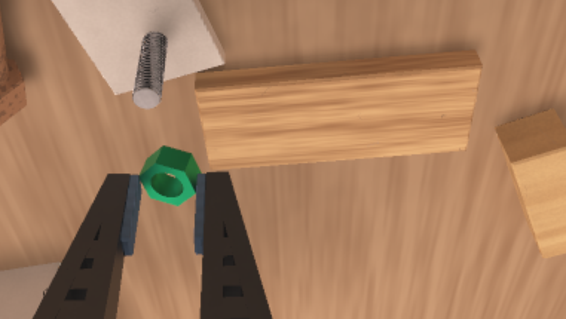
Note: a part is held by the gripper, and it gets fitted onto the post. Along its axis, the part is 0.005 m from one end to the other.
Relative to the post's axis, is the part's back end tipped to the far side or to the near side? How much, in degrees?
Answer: near side, 3 degrees
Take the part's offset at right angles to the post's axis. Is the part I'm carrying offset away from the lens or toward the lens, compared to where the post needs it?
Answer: It's offset away from the lens.
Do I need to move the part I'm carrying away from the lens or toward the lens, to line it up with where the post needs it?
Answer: I need to move it toward the lens.
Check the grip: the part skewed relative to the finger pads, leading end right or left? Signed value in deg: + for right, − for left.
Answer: 13
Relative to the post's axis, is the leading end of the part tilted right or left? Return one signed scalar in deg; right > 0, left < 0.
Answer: 13
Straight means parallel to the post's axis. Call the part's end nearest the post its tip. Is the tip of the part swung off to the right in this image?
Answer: Yes.
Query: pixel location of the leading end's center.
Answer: (175, 165)
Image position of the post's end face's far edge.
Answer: (145, 109)
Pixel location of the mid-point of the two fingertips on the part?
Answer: (169, 181)
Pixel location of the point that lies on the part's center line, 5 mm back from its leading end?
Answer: (167, 184)
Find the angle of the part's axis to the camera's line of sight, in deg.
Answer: 48 degrees
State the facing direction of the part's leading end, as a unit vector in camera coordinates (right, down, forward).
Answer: [0.20, -0.54, 0.82]
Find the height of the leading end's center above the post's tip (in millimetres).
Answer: 14 mm
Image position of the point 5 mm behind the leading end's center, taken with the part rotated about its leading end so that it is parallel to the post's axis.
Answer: (173, 186)
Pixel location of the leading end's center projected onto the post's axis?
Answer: (138, 150)
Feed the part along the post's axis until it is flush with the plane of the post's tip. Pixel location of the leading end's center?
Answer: (179, 114)
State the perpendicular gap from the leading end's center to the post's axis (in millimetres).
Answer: 8 mm
